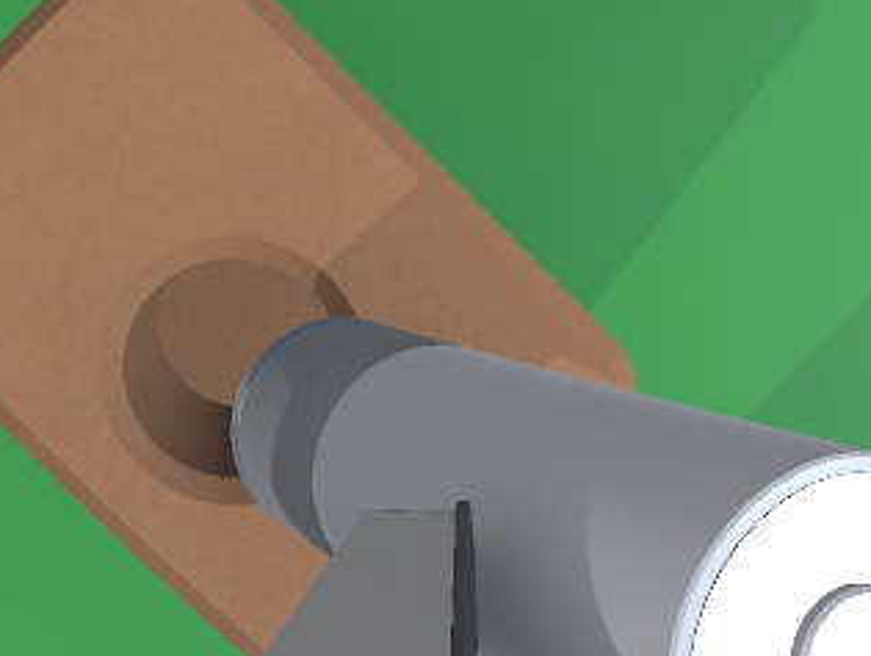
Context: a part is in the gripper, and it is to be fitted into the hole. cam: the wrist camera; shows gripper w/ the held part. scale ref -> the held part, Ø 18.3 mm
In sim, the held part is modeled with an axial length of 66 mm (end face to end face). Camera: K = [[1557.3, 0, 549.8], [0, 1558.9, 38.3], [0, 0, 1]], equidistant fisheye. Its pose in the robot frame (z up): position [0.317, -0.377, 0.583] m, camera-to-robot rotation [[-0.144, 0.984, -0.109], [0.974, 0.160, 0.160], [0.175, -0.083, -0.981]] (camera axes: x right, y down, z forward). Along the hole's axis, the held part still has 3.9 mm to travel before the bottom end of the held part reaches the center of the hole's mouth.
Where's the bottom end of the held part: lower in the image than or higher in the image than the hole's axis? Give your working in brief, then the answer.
Tip at [337, 426], hole at [233, 372]
Gap along the axis ≈ 3.9 mm
Pushed straight in, it lands at [335, 419]
Its miss has a component of 47.1 px down in the image
Scale that way ≈ 11.76 px/mm
Offset = 47.1 / 11.76 = 4.0 mm
=> lower
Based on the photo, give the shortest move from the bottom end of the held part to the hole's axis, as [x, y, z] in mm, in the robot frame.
[-2.7, -9.0, 0.0]
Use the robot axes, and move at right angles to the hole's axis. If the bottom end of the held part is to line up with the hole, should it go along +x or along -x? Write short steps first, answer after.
Move right ≈ -8.5 mm, along [-0.15, 0.99, 0.00]
Move down in the image ≈ -4.0 mm, along [0.99, 0.15, 0.00]
x: -8.5 × -0.15 + -4.0 × 0.99 = -2.7 mm
=> -x
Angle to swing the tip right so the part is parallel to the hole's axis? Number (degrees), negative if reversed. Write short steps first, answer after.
Tip at [337, 426]
50 mm back along its center line: [666, 575]
If it were straight, that would be at [378, 588]
The difference has a component of 296.3 px right
At about 19.23 px/mm, that's 296.3 / 19.23 = 15.4 mm
Its back end leans asin(15.4 / 50) = 18° that way, so its tip points left
=> 18
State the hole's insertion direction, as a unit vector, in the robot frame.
[0.00, 0.00, -1.00]
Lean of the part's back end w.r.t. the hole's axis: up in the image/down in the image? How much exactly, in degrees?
1 degree down
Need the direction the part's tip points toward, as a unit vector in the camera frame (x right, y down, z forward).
[-0.47, 0.06, 0.88]
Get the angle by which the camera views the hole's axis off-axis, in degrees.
8
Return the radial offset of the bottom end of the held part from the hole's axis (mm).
9.4
